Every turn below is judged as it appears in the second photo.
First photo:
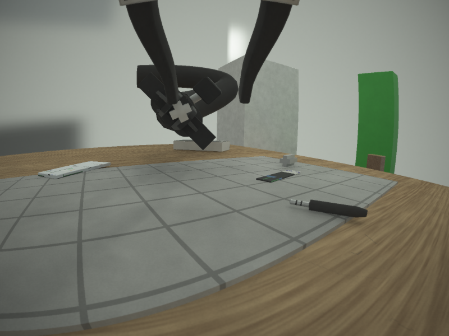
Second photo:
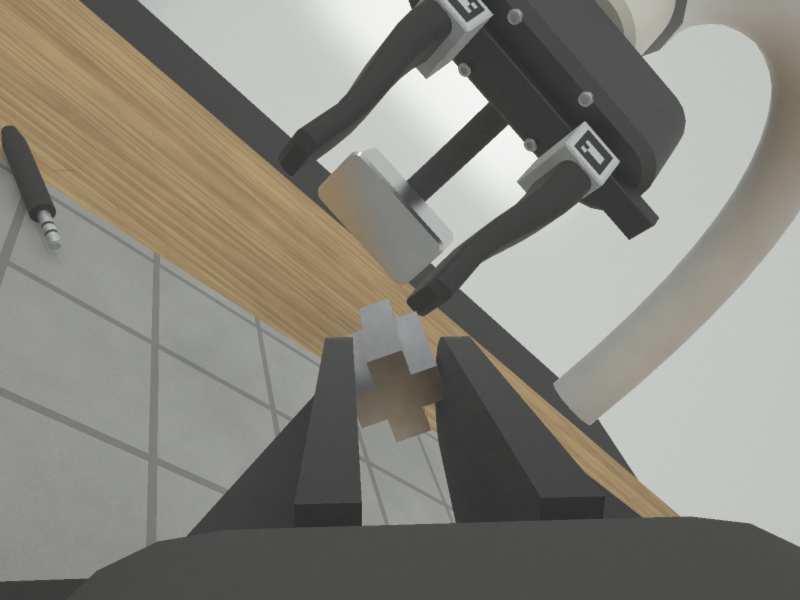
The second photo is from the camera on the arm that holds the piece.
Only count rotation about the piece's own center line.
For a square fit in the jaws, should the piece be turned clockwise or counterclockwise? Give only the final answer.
clockwise
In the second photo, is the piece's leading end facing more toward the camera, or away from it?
away
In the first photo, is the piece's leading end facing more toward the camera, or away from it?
toward
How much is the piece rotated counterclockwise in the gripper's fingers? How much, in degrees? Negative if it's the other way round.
+19.6
